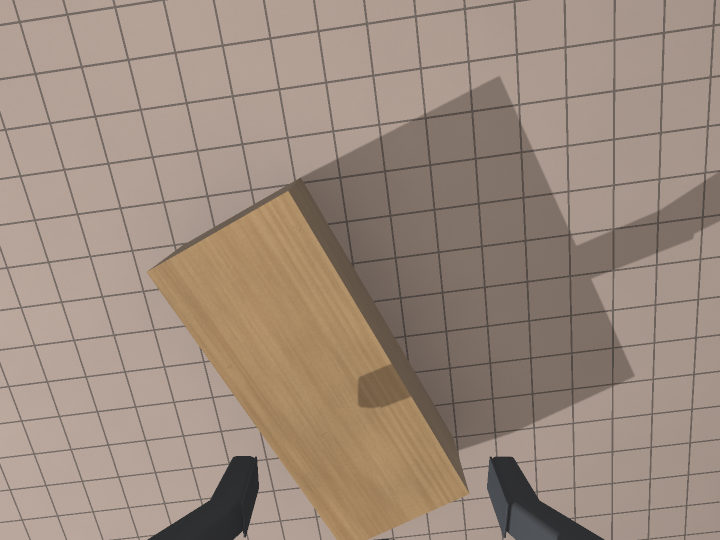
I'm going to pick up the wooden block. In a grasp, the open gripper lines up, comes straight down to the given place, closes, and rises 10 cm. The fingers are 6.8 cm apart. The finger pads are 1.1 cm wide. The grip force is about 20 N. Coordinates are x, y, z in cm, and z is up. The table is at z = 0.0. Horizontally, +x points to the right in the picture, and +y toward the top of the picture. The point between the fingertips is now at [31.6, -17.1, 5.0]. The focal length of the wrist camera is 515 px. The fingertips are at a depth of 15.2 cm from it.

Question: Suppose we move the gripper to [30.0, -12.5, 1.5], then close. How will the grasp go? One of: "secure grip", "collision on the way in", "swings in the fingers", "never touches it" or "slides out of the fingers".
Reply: collision on the way in

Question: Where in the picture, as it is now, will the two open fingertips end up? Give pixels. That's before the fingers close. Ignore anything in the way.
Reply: [223, 287] and [426, 287]

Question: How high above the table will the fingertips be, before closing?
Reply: 1.5 cm

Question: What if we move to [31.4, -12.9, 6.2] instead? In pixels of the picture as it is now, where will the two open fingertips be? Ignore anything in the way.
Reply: [234, 361] and [507, 362]

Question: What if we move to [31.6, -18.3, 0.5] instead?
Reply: [281, 419] and [458, 419]
